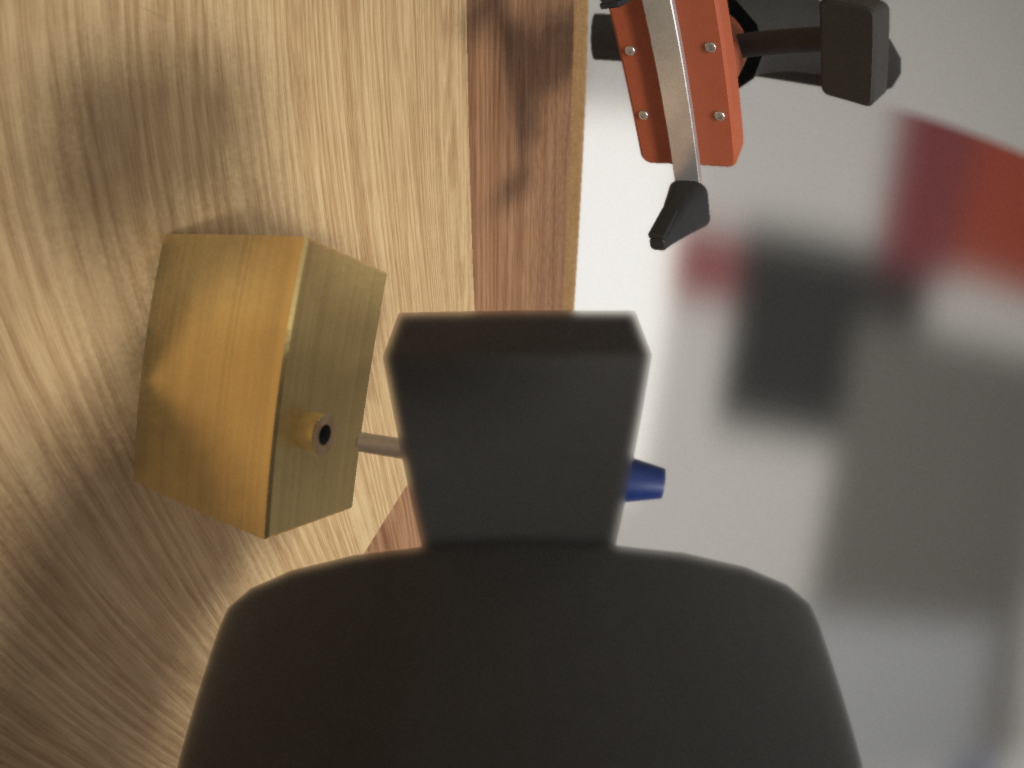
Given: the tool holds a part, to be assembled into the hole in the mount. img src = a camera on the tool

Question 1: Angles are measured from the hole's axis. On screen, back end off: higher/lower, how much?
Higher, 4.0°
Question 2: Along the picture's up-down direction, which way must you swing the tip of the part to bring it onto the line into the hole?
Upward
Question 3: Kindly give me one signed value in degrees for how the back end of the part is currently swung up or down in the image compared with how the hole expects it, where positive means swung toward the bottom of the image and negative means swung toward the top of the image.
-4.0°
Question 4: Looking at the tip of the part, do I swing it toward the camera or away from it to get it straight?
Away
